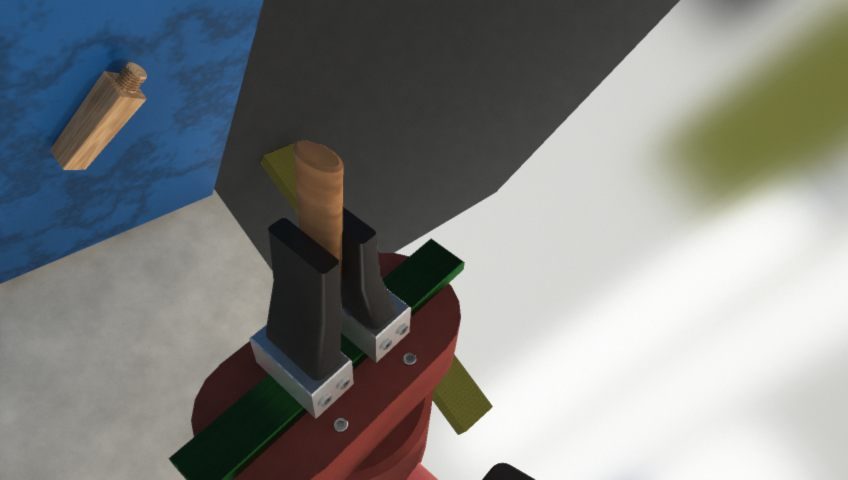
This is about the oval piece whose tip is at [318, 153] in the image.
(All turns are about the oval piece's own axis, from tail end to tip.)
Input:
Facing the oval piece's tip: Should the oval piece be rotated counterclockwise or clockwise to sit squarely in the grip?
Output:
clockwise
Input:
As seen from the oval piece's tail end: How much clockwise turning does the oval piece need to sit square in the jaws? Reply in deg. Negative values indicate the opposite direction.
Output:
-8
